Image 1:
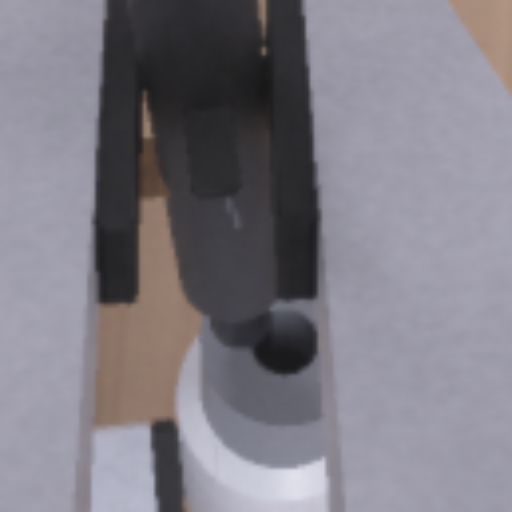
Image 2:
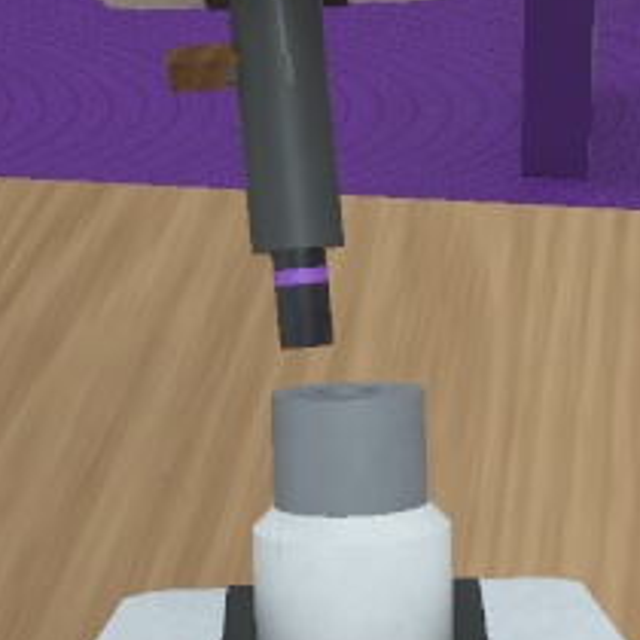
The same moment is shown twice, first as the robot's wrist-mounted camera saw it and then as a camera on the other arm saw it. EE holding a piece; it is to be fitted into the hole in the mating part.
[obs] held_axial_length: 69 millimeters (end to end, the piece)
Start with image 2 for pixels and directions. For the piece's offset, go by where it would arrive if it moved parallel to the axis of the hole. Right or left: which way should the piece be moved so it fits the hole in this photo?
right
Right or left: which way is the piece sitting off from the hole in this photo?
left
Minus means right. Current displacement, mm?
2.7 mm
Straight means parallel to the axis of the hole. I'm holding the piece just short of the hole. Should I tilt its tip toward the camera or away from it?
Away from the camera.
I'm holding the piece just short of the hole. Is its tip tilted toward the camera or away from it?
Toward the camera.
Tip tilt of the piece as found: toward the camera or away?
As found, the tip is tilted 4.0° toward the camera.
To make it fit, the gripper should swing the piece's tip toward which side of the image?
Left
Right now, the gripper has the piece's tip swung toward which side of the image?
Right
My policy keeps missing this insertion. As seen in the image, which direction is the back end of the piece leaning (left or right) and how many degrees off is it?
Left, 3.8 degrees
